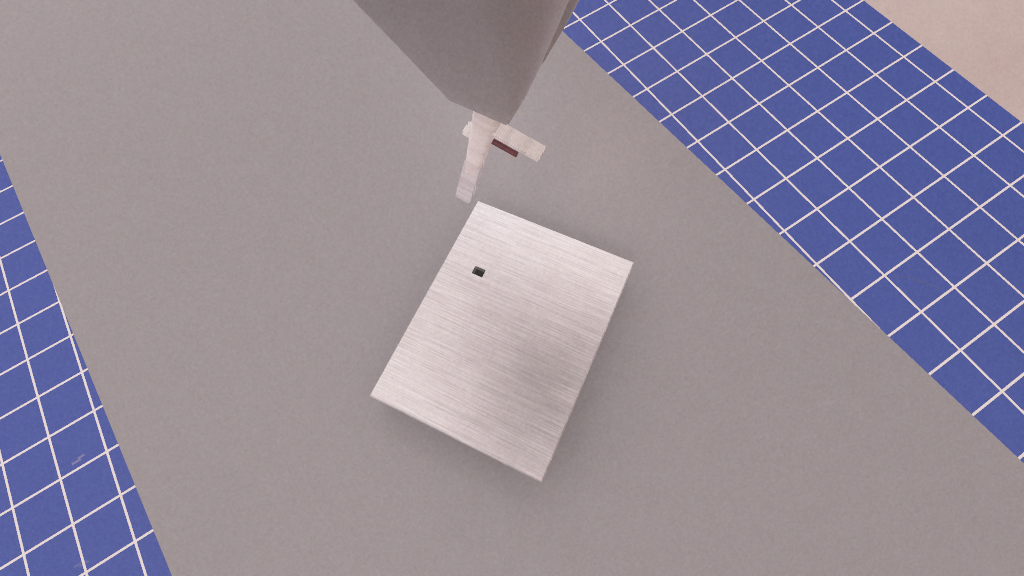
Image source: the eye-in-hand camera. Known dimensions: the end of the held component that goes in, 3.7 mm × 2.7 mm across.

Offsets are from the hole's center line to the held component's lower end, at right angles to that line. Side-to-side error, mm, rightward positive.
2.1 mm
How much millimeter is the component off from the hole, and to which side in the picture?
2.1 mm to the right
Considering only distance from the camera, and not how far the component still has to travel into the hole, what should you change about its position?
Move it farther from the camera
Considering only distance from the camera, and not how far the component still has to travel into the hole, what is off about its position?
It is too close to the camera
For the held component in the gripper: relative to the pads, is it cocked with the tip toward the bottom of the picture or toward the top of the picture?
down
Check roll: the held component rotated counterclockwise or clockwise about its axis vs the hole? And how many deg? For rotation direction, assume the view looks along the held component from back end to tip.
0°
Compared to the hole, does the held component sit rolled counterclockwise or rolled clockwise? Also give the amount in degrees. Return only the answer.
0°
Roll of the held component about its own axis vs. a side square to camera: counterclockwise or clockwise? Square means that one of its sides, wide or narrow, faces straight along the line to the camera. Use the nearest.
clockwise
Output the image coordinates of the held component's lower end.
(464, 196)
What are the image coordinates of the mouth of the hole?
(478, 271)
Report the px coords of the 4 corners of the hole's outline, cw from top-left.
(475, 265), (485, 269), (481, 277), (471, 272)
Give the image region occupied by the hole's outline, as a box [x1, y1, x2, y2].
[471, 265, 485, 277]
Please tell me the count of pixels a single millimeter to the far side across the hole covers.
2.7
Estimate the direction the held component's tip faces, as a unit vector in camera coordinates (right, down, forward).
[-0.24, 0.36, 0.90]
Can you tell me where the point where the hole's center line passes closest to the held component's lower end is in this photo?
(453, 191)
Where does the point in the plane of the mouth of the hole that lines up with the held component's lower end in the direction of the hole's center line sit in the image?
(486, 274)
